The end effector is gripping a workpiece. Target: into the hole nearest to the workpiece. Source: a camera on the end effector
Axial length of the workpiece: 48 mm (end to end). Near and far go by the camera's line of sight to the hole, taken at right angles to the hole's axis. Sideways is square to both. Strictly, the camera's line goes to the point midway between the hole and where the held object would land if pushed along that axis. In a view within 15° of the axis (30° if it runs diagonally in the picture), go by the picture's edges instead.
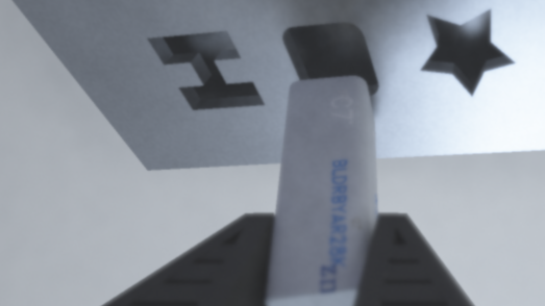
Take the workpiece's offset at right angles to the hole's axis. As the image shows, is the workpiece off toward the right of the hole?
Yes

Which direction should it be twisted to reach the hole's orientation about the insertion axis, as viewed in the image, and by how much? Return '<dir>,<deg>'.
counterclockwise,7

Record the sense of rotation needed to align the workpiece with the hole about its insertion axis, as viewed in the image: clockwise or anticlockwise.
anticlockwise

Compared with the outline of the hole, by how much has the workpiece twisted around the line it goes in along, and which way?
Clockwise, 7°.

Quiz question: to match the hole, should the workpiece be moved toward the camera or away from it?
Toward it

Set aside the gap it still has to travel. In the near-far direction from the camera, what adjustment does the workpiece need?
Move it nearer the camera.

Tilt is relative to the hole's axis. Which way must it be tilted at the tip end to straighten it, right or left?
right

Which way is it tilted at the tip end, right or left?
left
